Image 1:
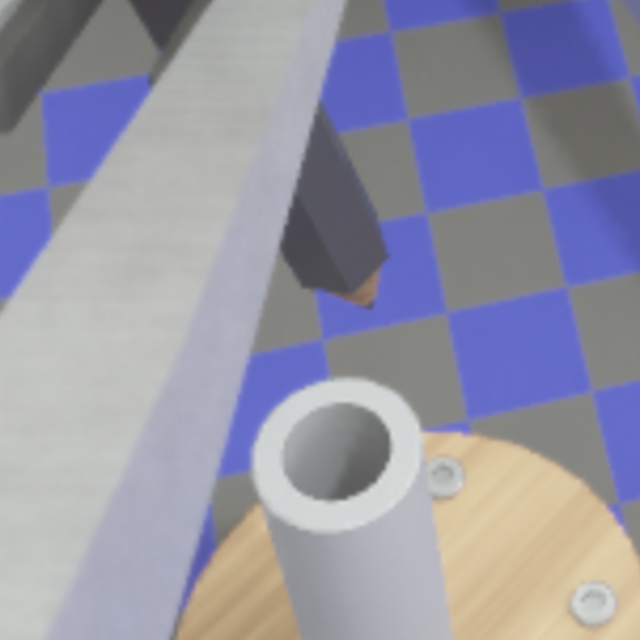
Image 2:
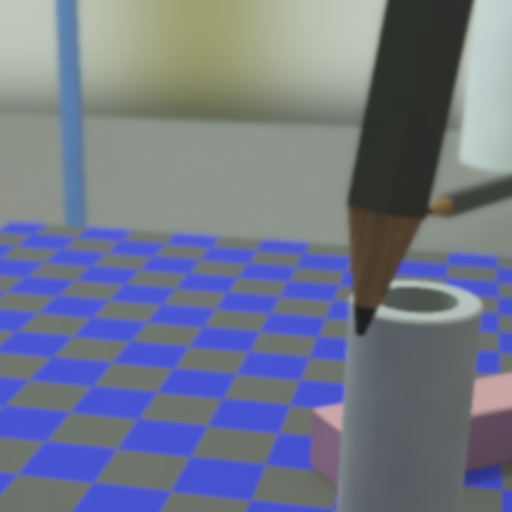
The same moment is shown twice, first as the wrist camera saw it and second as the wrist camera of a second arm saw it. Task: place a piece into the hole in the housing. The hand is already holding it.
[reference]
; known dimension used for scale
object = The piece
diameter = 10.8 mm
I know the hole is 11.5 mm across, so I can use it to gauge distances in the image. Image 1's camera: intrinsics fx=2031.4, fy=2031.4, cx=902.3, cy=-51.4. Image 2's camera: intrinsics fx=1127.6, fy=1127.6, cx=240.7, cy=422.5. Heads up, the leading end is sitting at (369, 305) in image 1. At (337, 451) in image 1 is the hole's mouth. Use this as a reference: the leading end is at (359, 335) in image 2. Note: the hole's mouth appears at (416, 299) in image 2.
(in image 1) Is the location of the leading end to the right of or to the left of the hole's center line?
Right
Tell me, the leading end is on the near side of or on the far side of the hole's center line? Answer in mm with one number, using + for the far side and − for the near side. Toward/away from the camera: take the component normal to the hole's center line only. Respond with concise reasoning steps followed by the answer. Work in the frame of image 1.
Image 1: leading end at (369, 305), hole at (337, 451)
Image 2: leading end at (359, 335), hole at (416, 299)
Let g be the gap along the axis, d the offset away from image 1's camera, and s the offset to the right in image 1
s ≈ 6.4 mm
In image 1 it looks 14.7 mm out along the axis: 0.45 g + 0.89 d - 0.03 s = 14.7
In image 2 it looks -4.8 mm out along the axis: 0.95 g - 0.3 d = -4.8
Solving: g = 0.2 mm, d = 16.6 mm
So: 16.6
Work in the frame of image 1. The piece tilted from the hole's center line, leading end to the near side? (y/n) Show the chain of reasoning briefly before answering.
Leading end at (369, 305)
30 mm back along its center line: (309, 193)
If it were straight, that would be at (342, 156)
The difference has a component of 26.9 px to the near side
At about 8.19 px/mm, that's 26.9 / 8.19 = 3.3 mm
Its upper end leans asin(3.3 / 30) = 6° that way, so its leading end points to the far side
So: No
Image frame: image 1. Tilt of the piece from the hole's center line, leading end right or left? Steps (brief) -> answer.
Leading end at (369, 305)
30 mm back along its center line: (309, 193)
If it were straight, that would be at (342, 156)
The difference has a component of 40.1 px left
At about 10.33 px/mm, that's 40.1 / 10.33 = 3.9 mm
Its upper end leans asin(3.9 / 30) = 7° that way, so its leading end points right
So: Right
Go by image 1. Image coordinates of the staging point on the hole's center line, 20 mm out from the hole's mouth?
(316, 361)
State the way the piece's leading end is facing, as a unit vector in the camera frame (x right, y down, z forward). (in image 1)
[-0.02, 0.52, 0.85]
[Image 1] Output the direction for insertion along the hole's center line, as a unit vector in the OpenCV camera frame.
[-0.11, 0.64, 0.76]
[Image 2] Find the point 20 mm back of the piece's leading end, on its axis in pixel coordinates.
(393, 170)
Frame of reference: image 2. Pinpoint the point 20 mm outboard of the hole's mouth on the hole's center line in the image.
(429, 149)
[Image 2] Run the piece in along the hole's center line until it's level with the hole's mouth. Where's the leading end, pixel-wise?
(359, 337)
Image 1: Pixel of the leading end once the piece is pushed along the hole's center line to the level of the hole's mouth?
(369, 306)
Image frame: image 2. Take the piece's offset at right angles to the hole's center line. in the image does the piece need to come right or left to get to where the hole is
right
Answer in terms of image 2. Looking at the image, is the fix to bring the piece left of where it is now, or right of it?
The fix is to bring it right.
